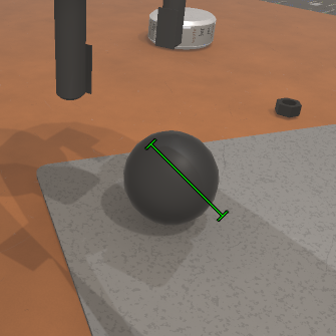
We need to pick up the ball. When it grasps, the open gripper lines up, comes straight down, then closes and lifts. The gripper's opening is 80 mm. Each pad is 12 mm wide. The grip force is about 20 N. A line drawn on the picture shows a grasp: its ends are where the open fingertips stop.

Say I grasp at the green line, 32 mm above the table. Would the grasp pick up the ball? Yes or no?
Yes
